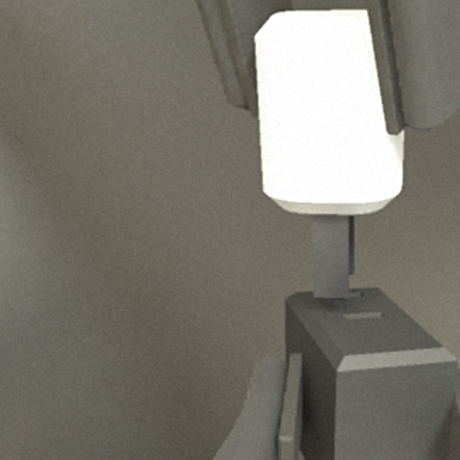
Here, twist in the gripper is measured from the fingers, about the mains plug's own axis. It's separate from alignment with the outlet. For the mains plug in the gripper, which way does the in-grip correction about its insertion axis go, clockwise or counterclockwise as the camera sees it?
clockwise
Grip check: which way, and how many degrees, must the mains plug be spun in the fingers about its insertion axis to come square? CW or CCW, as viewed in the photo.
CW 30.3°
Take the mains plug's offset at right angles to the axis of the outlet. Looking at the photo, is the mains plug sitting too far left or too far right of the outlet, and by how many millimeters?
Too far left, 3.9 mm
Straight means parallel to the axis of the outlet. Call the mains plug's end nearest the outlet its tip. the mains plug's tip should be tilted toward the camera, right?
yes
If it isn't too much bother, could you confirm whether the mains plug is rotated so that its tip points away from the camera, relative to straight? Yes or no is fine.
Yes
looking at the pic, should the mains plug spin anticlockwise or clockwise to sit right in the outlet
anticlockwise
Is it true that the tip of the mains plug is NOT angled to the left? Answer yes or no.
yes
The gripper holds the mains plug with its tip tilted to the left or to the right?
The tip is tilted to the right.
